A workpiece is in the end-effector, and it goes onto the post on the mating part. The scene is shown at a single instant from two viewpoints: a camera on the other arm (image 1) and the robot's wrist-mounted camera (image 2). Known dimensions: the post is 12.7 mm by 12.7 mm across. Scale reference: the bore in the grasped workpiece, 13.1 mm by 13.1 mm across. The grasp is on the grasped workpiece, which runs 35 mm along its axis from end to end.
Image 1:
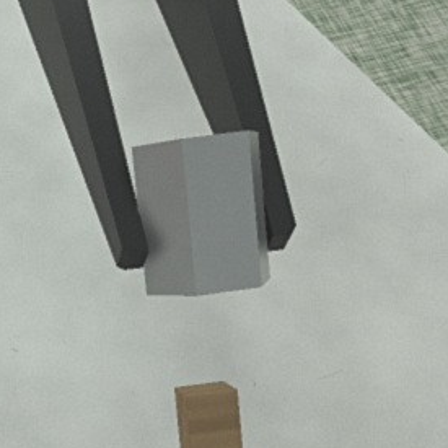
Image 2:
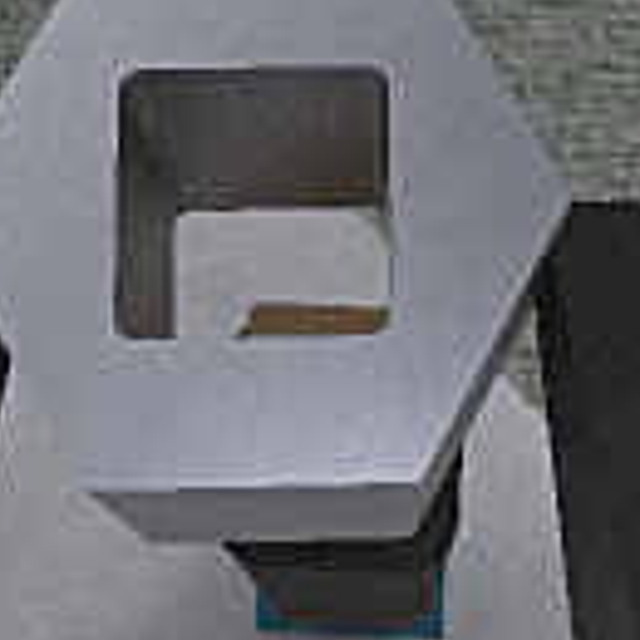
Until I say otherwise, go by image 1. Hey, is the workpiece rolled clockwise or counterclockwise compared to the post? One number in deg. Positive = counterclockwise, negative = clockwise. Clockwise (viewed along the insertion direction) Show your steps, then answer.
Across its leading end, its midline runs from [150, 295] to [266, 280]
Matched to the post, that would run from [149, 295] to [268, 280]
So it's rolled about 4° counterclockwise
Answer: 4
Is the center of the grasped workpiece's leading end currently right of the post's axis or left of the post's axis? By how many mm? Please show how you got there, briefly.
Leading end at [208, 287], post at [205, 388]
Gap along the axis ≈ 24.7 mm
Pushed straight on, it lands at [218, 388]
Its miss has a component of 13.0 px right
Scale that way ≈ 4.21 px/mm
Offset = 13.0 / 4.21 = 3.1 mm
Answer: right, 3.1 mm
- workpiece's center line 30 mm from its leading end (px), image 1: [197, 161]
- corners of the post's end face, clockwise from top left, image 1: [173, 387], [223, 380], [238, 390], [186, 396]
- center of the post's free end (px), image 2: [332, 396]
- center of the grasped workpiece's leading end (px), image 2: [281, 315]
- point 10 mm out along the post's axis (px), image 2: [329, 377]
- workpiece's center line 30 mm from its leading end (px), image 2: [258, 221]
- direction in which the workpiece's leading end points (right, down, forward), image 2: [-0.04, 0.33, 0.94]
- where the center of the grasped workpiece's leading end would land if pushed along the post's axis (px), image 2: [294, 370]
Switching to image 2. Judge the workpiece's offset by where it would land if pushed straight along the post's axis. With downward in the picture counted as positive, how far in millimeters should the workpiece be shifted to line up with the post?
+1.8 mm
